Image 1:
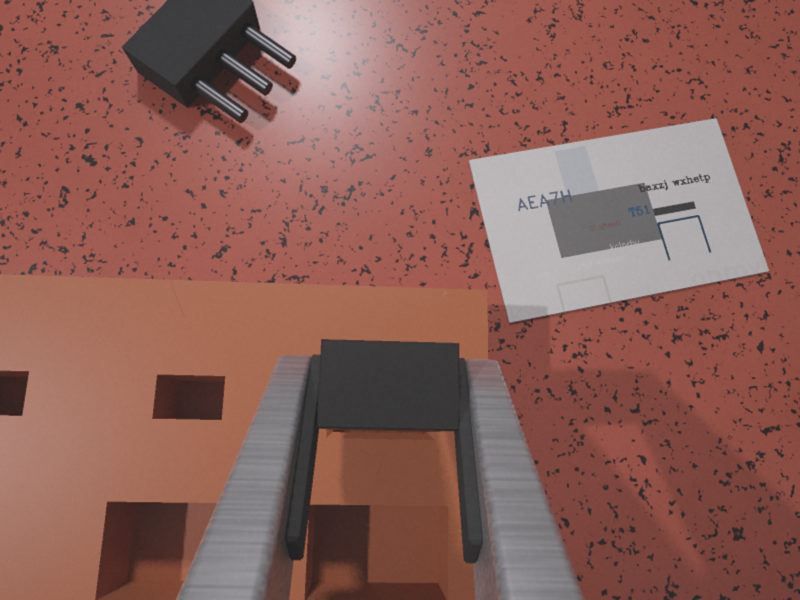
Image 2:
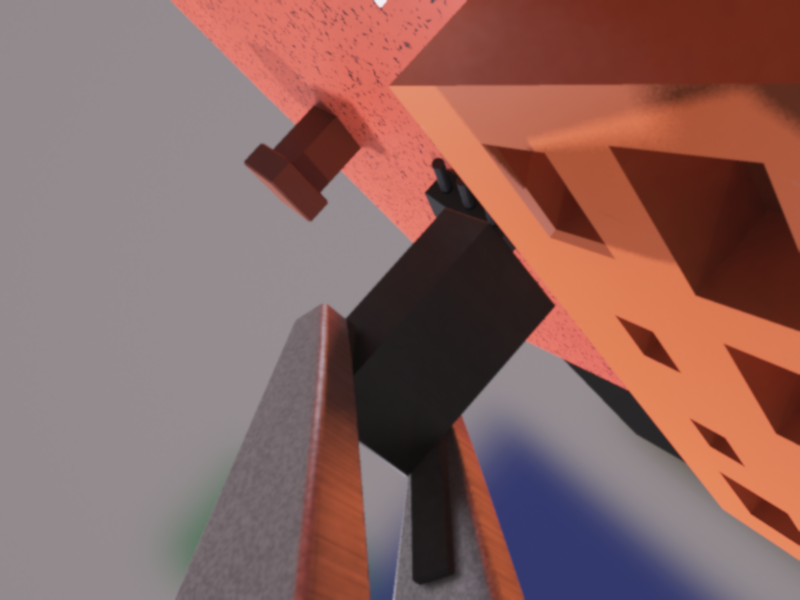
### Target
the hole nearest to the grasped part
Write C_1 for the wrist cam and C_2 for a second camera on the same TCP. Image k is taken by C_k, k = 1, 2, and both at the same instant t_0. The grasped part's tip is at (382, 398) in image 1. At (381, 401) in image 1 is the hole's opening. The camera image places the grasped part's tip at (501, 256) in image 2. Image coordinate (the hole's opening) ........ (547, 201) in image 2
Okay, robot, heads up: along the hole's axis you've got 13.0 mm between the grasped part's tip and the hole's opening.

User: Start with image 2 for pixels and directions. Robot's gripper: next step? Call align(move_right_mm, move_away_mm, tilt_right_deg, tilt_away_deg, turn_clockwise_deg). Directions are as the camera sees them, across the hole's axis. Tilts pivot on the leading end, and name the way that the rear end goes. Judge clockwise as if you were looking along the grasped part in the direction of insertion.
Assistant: align(-0.2, -0.1, 0, 0, 0)
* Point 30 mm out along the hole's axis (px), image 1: (385, 393)
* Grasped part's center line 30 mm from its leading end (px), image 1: (387, 389)
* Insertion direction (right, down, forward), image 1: [-0.06, 0.22, 0.97]
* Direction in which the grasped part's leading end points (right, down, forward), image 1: [-0.06, 0.22, 0.97]
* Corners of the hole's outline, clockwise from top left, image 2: (489, 149), (543, 158), (606, 252), (551, 234)
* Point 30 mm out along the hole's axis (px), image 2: (436, 327)
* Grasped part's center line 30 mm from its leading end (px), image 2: (388, 384)
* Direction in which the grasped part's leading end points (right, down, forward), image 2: [0.66, -0.74, 0.07]
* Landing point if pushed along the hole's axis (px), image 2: (548, 202)
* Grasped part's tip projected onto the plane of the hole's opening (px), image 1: (380, 401)
